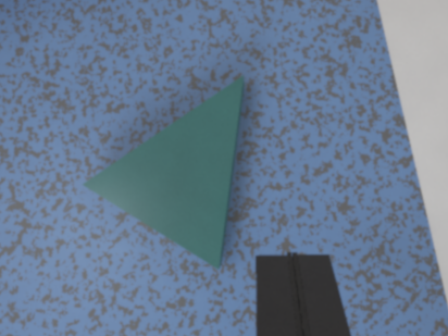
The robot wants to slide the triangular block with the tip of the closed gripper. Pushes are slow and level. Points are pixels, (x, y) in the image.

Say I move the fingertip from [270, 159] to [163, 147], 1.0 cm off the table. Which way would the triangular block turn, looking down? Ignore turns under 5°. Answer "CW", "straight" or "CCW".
CCW
